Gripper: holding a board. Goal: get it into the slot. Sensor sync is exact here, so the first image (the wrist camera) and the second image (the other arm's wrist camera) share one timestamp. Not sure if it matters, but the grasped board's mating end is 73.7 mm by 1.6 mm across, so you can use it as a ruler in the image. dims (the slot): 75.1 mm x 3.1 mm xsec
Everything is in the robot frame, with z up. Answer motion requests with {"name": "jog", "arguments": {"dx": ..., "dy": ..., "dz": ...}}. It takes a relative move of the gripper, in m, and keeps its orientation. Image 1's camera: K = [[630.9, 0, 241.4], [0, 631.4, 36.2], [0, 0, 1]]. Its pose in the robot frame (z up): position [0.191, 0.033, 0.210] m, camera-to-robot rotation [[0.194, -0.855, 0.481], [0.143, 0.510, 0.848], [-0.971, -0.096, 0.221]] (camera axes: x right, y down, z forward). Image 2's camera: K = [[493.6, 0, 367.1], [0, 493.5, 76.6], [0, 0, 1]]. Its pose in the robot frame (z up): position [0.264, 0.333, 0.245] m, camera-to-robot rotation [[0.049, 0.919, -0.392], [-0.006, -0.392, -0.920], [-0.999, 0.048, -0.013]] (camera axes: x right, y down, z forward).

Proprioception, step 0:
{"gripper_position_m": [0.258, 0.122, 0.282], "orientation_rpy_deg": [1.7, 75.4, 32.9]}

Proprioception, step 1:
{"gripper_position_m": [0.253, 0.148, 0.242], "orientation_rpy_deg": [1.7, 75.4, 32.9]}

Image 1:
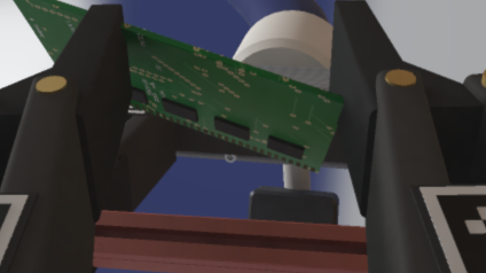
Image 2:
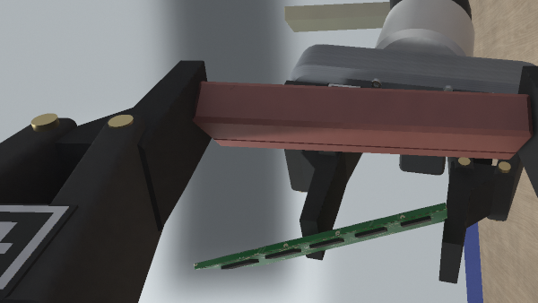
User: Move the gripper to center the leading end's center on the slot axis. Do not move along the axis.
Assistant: {"name": "jog", "arguments": {"dx": -0.027, "dy": 0.000, "dz": -0.015}}

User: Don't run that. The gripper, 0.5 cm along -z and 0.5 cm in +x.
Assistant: {"name": "jog", "arguments": {"dx": 0.005, "dy": 0.000, "dz": -0.005}}
